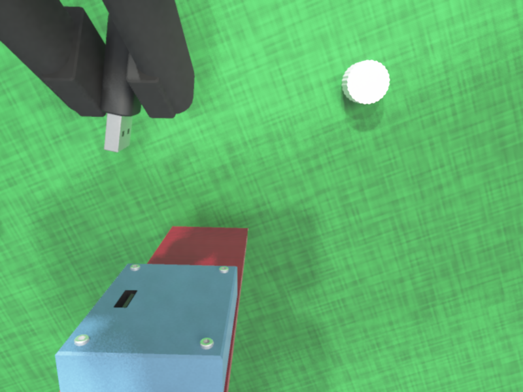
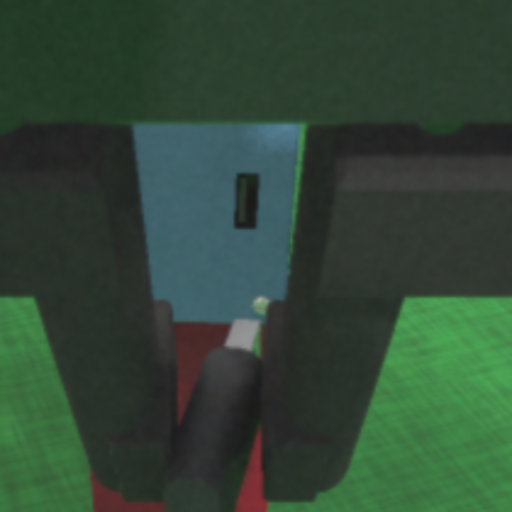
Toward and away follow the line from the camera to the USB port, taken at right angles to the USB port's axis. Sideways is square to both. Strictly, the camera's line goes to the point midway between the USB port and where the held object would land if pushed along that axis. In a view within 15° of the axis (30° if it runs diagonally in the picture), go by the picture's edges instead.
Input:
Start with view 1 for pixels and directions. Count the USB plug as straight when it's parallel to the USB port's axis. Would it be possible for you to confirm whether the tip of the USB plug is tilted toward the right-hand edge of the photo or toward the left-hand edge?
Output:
It is tilted toward the left-hand edge.
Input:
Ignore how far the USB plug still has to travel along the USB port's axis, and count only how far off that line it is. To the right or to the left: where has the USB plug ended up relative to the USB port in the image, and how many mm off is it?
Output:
To the right, 1 mm
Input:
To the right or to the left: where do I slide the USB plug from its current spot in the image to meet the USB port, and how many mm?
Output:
To the left, 1 mm
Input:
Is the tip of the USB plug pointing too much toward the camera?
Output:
No
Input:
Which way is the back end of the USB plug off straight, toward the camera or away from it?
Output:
Toward the camera, by 6°.
